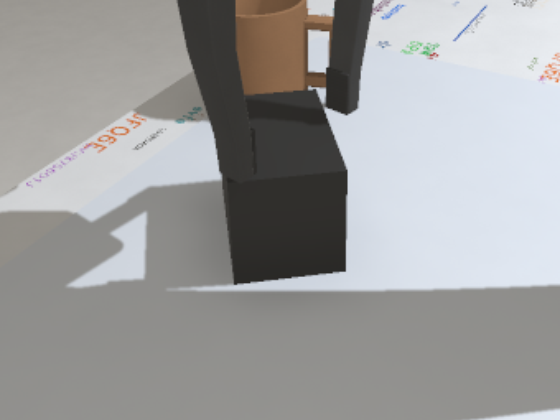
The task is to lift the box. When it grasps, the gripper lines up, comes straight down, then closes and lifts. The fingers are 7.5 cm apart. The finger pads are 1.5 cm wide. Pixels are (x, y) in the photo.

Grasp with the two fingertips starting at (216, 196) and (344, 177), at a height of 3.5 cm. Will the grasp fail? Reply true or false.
false
